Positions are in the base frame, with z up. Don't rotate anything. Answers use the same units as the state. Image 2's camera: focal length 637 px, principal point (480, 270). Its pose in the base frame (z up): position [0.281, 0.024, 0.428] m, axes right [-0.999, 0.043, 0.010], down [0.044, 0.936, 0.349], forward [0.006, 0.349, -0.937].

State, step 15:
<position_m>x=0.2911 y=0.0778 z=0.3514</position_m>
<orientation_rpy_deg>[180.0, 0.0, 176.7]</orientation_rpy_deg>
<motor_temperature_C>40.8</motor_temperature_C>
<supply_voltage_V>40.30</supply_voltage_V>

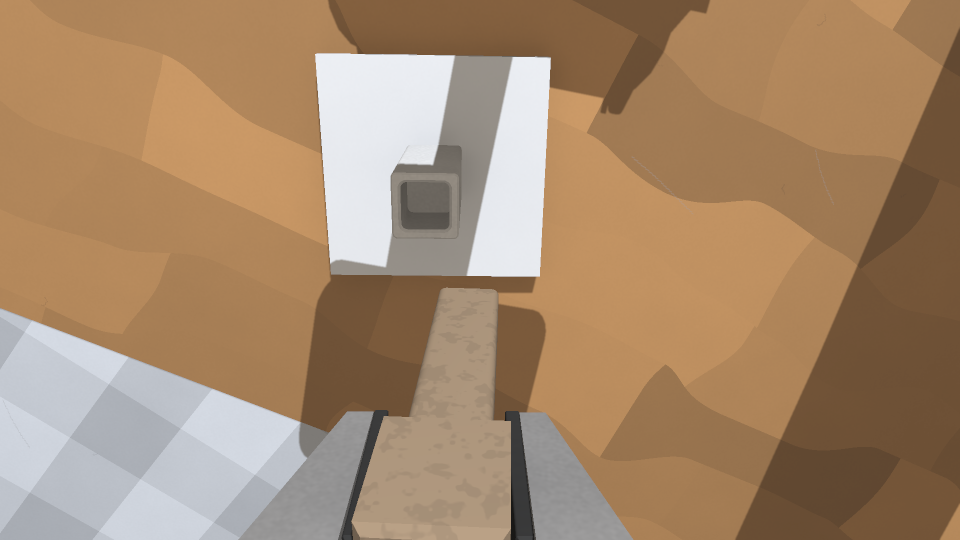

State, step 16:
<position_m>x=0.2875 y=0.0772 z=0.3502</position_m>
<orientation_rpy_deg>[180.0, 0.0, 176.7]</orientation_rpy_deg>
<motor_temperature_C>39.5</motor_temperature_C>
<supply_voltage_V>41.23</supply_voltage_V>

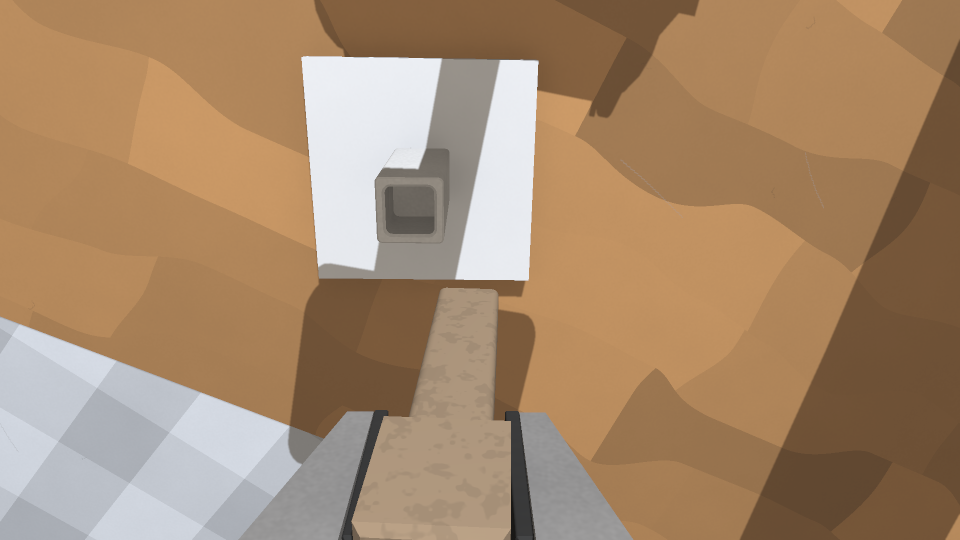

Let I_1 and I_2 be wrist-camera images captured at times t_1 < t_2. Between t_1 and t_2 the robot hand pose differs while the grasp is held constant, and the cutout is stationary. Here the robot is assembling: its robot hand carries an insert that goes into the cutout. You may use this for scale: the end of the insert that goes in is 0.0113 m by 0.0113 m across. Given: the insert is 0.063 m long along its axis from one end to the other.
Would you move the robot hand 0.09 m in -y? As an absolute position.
x=0.2875 y=-0.0128 z=0.3502
